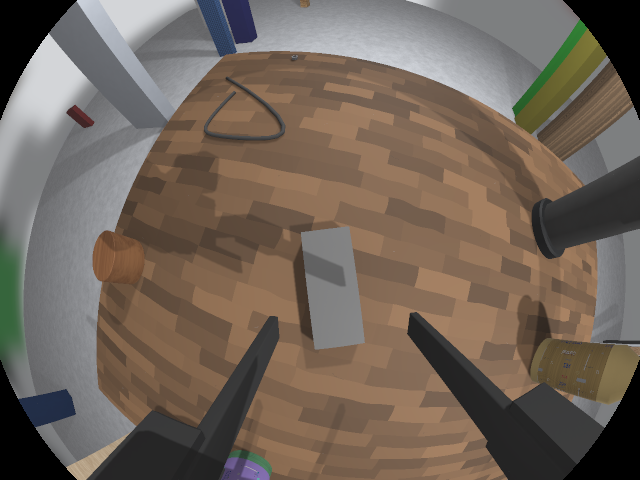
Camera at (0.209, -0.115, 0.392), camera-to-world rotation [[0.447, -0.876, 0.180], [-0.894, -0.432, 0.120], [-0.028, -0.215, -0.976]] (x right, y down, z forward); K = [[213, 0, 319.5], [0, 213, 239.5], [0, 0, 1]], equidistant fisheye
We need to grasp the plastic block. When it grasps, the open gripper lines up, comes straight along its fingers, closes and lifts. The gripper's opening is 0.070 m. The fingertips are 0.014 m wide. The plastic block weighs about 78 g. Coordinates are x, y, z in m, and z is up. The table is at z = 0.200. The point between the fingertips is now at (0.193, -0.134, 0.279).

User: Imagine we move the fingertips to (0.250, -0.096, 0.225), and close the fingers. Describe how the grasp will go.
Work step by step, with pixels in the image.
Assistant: Open fingertips: (284, 230) and (369, 229)
Their height above the table: 0.025 m
Way in: clear.
Between the pads: nothing. They close 0.002 m short of it.
Answer: The fingers miss it, and close on air.

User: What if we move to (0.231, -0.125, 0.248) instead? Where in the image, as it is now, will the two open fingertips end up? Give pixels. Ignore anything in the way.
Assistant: (302, 263) and (401, 262)

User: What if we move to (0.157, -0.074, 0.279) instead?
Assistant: (175, 321) and (279, 335)
